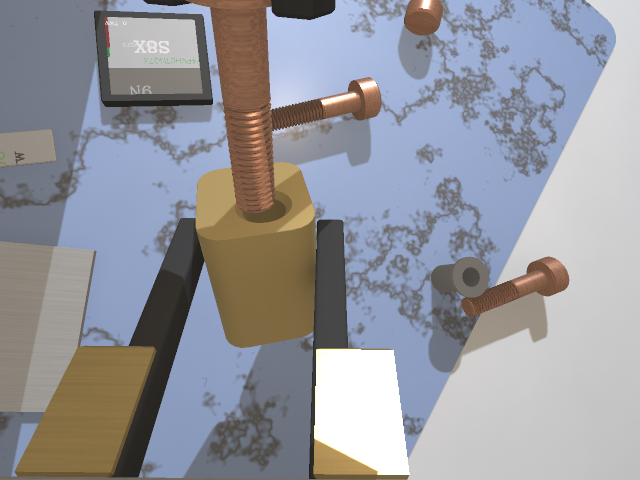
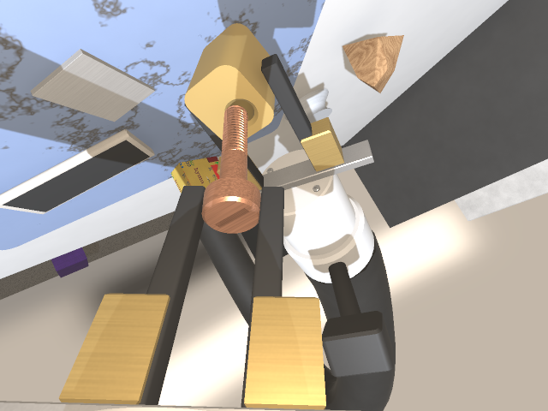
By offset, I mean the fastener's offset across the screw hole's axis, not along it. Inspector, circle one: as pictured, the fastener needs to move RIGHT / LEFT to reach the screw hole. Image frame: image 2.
Right

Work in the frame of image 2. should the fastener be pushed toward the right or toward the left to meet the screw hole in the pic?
toward the right

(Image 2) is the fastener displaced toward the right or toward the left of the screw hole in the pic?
toward the left

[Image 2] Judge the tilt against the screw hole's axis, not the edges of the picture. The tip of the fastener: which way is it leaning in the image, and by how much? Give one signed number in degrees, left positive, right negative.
5°

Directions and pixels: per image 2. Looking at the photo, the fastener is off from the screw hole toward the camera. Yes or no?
No

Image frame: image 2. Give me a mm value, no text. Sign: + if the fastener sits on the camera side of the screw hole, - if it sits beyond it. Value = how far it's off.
-0.7
